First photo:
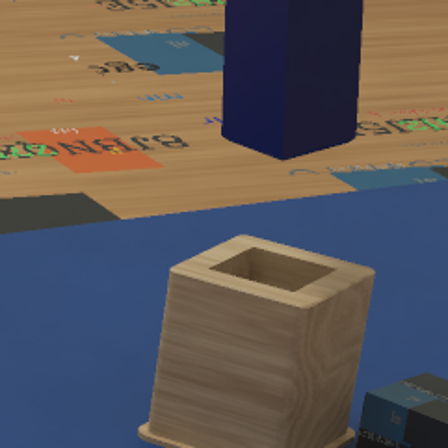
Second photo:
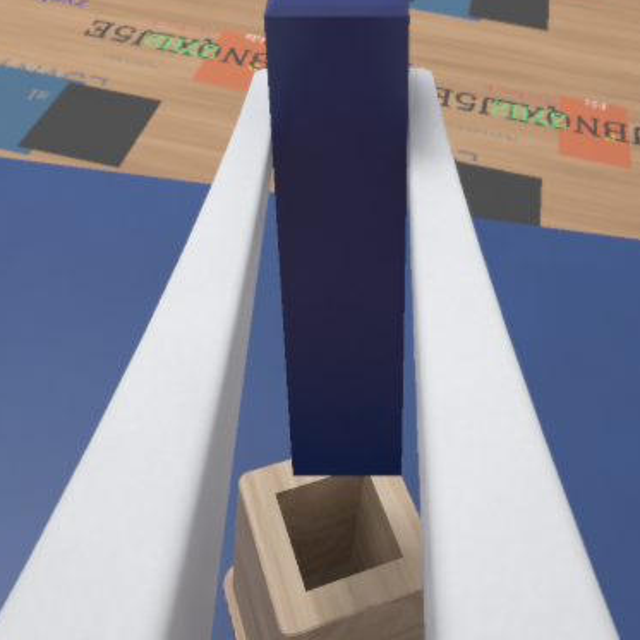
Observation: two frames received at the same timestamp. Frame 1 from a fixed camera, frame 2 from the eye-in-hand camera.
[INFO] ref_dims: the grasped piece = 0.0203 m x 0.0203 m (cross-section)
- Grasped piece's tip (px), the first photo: (287, 141)
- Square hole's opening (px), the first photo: (273, 269)
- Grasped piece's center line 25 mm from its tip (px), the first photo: (292, 30)
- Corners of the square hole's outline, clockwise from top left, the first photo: (207, 268), (253, 246), (338, 269), (293, 292)
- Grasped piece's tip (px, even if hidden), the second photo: (348, 432)
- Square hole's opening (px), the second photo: (337, 524)
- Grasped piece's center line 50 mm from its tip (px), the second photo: (344, 237)
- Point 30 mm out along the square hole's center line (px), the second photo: (351, 434)
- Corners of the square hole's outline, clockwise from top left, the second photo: (275, 493), (366, 465), (403, 557), (305, 591)
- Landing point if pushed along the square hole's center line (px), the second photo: (335, 519)
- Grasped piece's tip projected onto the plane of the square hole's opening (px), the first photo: (267, 267)
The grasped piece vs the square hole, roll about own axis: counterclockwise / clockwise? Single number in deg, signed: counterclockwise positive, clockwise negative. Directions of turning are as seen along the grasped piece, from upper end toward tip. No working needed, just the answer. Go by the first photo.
-22
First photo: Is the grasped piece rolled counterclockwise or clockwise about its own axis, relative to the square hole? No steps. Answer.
Clockwise
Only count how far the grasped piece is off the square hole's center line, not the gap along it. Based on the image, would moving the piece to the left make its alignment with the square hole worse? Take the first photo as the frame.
Yes
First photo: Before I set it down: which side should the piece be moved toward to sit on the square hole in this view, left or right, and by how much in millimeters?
Right, 1 millimeter
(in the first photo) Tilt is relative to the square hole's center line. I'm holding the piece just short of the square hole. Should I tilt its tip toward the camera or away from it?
Toward the camera.
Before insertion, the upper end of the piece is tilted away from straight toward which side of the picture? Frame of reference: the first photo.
Left
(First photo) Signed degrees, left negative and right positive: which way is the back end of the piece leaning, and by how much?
-6°
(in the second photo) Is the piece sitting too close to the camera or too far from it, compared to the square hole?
Too far
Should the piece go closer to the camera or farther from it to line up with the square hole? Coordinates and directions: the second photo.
Closer
